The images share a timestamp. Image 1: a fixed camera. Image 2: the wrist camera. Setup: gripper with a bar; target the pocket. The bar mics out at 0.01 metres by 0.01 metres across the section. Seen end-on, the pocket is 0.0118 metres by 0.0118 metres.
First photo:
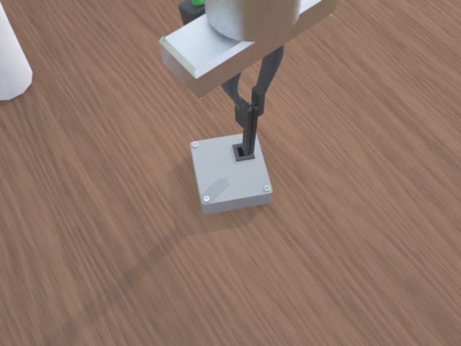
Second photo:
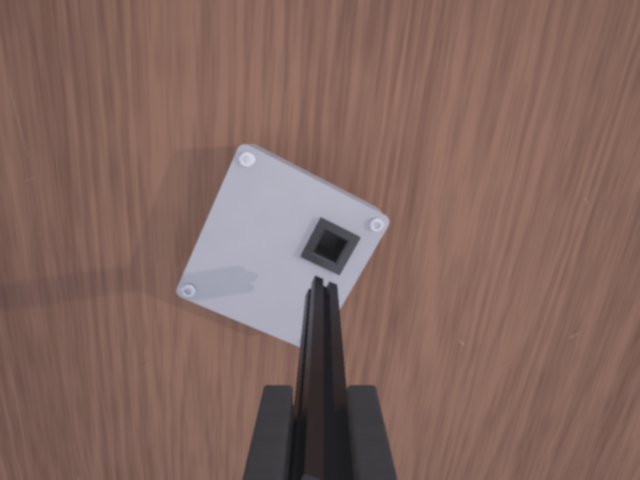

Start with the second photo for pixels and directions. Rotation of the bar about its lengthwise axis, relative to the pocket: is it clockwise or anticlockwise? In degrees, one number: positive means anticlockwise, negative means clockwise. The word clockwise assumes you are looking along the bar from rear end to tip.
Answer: 3

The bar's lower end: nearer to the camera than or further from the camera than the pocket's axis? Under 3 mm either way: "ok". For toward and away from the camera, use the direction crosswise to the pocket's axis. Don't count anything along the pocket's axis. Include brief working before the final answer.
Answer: The second photo: tip at (321, 289), pocket at (330, 247)
The first photo: tip at (247, 150), pocket at (243, 150)
Let g be the gap along the axis, d the offset away from the second photo's camera, and s the offset to the right in the second photo
s ≈ -7.1 mm
In the second photo it looks 16.0 mm out along the axis: 0.31 g + 0.95 d + 0.07 s = 16.0
In the first photo it looks 0.9 mm out along the axis: 0.54 g - 0.5 d + 0.68 s = 0.9
Solving: g = 20.5 mm, d = 10.7 mm
So: Further

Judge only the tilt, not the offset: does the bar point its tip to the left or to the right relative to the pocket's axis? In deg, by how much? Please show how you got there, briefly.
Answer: Tip at (321, 289)
50 mm back along its center line: (320, 374)
If it were straight, that would be at (330, 367)
The difference has a component of 11.1 px to the left
At about 3.69 px/mm, that's 11.1 / 3.69 = 3.0 mm
Its rear end leans asin(3.0 / 50) = 3° that way, so its tip points to the right
So: Right, 3°

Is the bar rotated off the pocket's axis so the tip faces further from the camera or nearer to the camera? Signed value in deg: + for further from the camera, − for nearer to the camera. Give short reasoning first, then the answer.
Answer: Tip at (321, 289)
50 mm back along its center line: (320, 374)
If it were straight, that would be at (330, 367)
The difference has a component of 5.7 px further from the camera
At about 3.14 px/mm, that's 5.7 / 3.14 = 1.8 mm
Its rear end leans asin(1.8 / 50) = 2° that way, so its tip points nearer to the camera
So: -2

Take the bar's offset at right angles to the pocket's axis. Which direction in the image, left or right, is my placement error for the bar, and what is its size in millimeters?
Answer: Left, 7.1 mm

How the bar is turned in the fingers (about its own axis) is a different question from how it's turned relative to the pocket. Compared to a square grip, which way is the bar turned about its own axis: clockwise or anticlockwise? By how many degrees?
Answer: Clockwise, 24°
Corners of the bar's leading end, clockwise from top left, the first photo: (242, 147), (251, 145), (253, 153), (244, 155)
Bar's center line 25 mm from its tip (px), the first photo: (248, 138)
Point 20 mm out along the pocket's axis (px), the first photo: (244, 140)
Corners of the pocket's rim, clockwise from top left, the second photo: (325, 231), (347, 242), (335, 263), (313, 253)
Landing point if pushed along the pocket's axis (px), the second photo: (319, 271)
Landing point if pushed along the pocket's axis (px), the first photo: (246, 160)
